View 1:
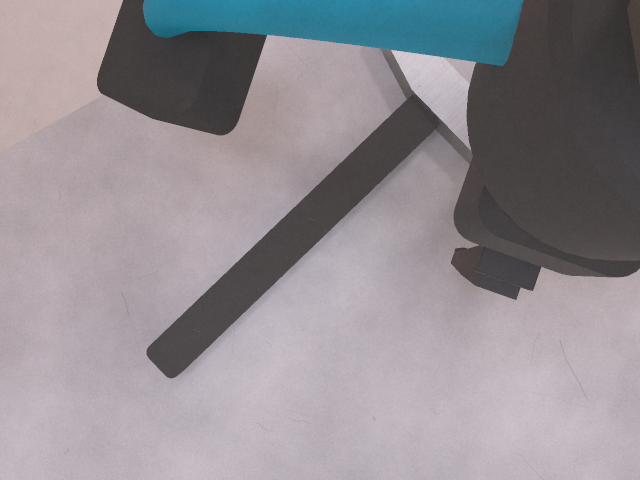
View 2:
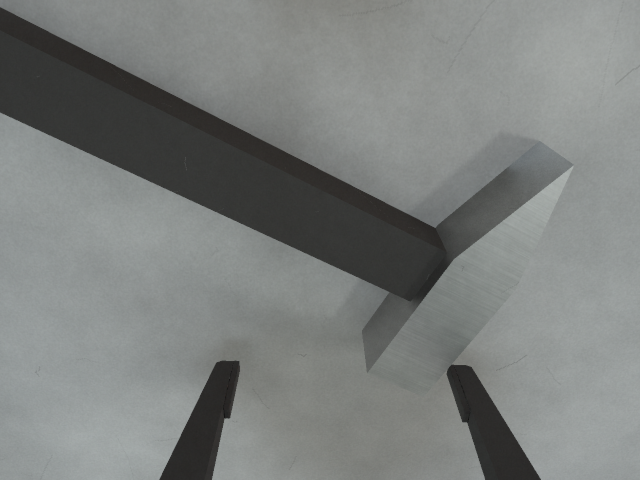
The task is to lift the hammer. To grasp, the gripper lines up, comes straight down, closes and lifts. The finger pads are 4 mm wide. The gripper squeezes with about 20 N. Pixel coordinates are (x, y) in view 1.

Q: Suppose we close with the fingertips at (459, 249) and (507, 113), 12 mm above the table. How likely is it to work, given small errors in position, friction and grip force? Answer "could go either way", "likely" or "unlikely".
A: unlikely
